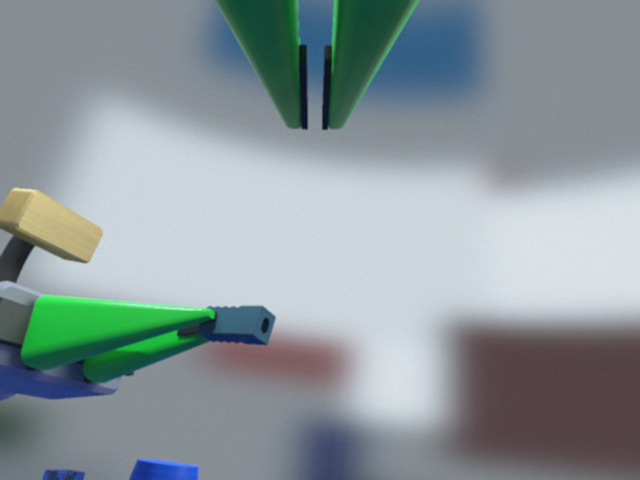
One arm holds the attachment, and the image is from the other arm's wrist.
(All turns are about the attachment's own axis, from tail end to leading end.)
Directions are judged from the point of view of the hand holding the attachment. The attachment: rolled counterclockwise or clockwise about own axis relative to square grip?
counterclockwise
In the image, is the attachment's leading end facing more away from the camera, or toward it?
toward
